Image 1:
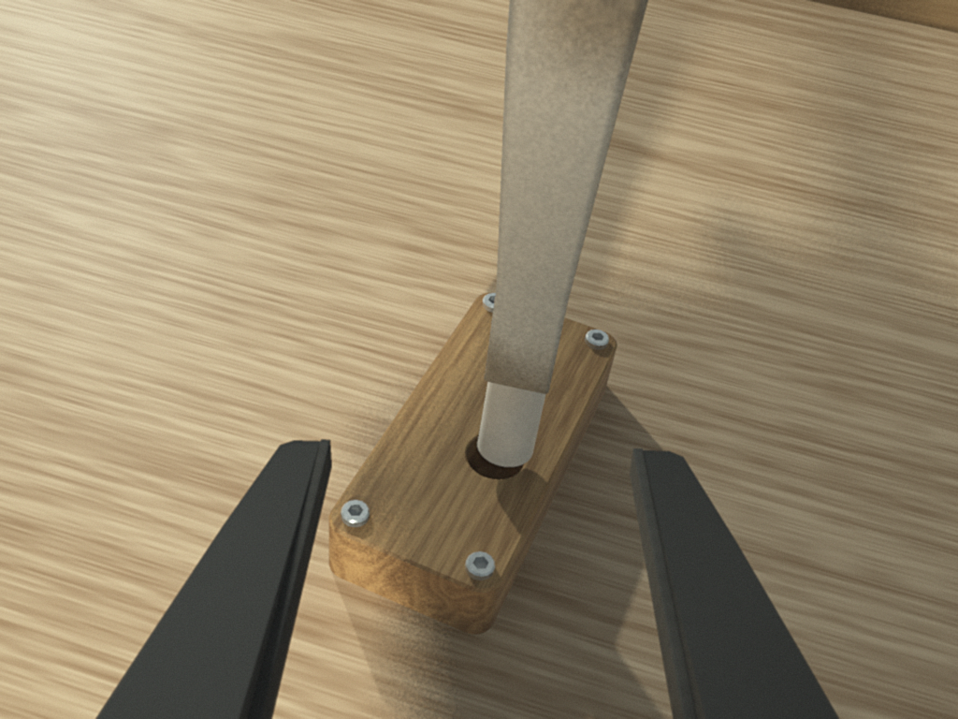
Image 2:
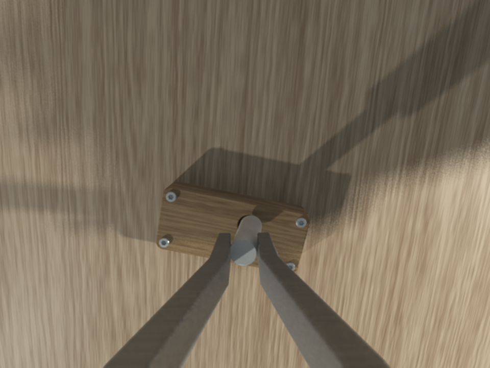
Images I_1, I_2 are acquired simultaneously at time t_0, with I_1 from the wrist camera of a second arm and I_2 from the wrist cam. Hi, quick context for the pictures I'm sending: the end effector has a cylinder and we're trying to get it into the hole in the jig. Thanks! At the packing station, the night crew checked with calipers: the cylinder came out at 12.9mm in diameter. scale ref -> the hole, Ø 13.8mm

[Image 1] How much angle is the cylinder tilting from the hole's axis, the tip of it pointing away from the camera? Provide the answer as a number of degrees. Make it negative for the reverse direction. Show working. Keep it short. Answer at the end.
Tip at (505, 446)
10 mm back along its center line: (511, 414)
If it were straight, that would be at (510, 417)
The difference has a component of 3.4 px away from the camera
At about 3.28 px/mm, that's 3.4 / 3.28 = 1.0 mm
Its back end leans asin(1.0 / 10) = 6° that way, so its tip points toward the camera
Final answer: -6
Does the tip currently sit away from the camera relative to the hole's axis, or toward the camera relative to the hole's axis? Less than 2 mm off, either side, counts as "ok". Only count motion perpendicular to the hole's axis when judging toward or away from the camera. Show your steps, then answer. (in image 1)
Image 1: tip at (505, 446), hole at (495, 455)
Image 2: tip at (251, 225), hole at (248, 225)
Let g be the gap along the axis, d the offset away from image 1's camera, and s the offset to the right in image 1
s ≈ 1.8 mm
In image 1 it looks 2.3 mm out along the axis: 0.65 g + 0.76 d = 2.3
In image 2 it looks 1.3 mm across the axis (right is positive): -1.0 d - 0.07 s = 1.3
Solving: g = 5.2 mm, d = -1.4 mm
Final answer: ok
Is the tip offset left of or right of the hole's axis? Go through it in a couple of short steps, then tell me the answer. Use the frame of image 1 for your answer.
Tip at (505, 446), hole at (495, 455)
Gap along the axis ≈ 5.2 mm
Pushed straight in, it lands at (502, 461)
Its miss has a component of 7.9 px right
Scale that way ≈ 4.28 px/mm
Offset = 7.9 / 4.28 = 1.8 mm
Final answer: Right
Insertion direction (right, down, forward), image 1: [-0.10, 0.71, 0.69]
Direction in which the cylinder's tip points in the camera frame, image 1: [-0.13, 0.78, 0.62]
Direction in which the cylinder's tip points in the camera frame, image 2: [0.12, -0.20, 0.97]
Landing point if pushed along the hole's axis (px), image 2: (251, 222)
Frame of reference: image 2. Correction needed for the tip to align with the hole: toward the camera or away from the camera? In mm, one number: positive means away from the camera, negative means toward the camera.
+1.9
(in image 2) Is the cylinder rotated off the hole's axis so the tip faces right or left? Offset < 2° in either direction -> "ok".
Right
